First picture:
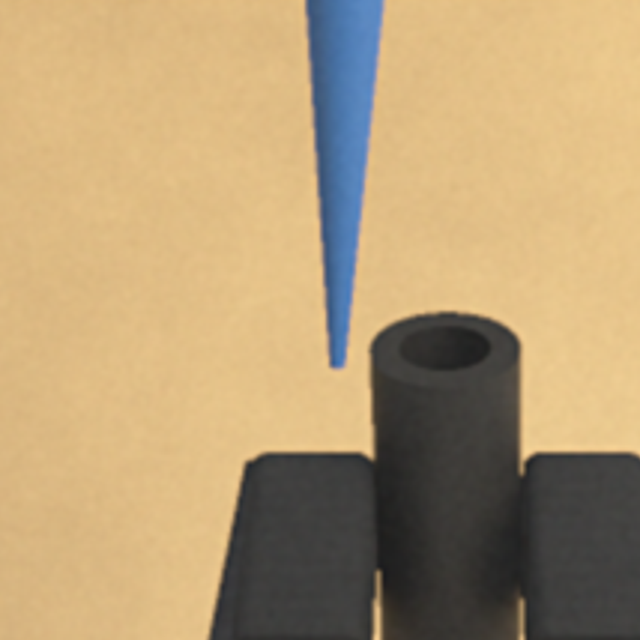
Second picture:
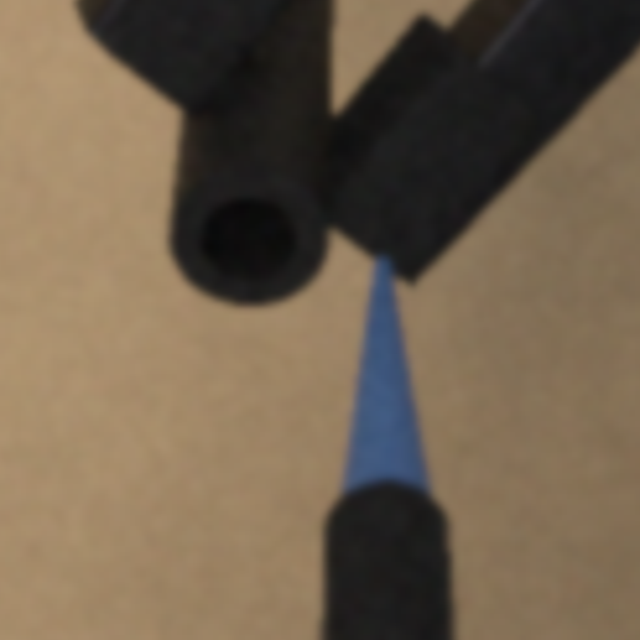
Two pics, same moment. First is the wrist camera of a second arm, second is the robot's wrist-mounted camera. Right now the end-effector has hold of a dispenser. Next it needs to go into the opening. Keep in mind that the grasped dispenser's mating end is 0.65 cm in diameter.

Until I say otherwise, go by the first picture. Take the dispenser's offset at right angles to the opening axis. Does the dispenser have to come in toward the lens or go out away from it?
out
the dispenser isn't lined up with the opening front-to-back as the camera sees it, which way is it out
forward, toward the camera
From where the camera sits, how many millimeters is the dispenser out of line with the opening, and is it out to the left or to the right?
8.7 mm, to the left
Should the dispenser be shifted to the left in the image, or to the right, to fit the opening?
It should be shifted to the right.
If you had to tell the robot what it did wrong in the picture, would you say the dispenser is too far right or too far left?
I'd say it's too far left.
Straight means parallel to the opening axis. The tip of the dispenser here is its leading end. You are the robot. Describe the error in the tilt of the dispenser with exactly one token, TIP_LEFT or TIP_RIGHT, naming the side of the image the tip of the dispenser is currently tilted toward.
TIP_LEFT
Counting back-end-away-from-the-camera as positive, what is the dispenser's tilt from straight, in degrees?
-5 degrees
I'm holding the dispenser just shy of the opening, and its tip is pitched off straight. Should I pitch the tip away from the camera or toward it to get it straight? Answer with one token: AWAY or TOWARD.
TOWARD
